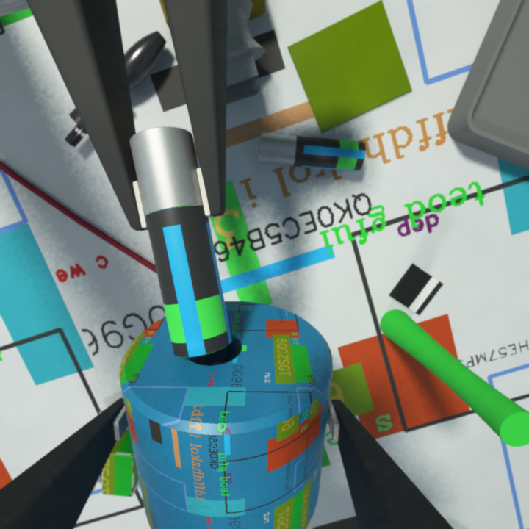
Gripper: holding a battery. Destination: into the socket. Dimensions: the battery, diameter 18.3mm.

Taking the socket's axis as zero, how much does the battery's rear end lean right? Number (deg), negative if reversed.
-7.4

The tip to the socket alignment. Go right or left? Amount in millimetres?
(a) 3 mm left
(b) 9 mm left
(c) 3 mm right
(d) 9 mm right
c

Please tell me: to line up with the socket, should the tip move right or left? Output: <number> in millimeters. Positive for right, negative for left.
3

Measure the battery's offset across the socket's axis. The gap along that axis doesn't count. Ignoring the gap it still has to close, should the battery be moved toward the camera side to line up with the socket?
No

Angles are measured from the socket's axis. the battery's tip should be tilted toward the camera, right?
no

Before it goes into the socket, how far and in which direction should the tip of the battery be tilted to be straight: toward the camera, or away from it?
19.2° away from the camera
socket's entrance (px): (213, 347)
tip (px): (203, 347)
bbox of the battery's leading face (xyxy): [174, 337, 232, 358]
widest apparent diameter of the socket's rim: 58 px
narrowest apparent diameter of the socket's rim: 33 px
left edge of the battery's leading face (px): (174, 354)
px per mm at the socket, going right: 3.1
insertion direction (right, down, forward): [-0.01, 0.93, 0.38]
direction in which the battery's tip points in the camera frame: [0.18, 0.98, 0.08]
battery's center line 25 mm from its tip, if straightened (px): (198, 273)
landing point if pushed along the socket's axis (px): (204, 355)
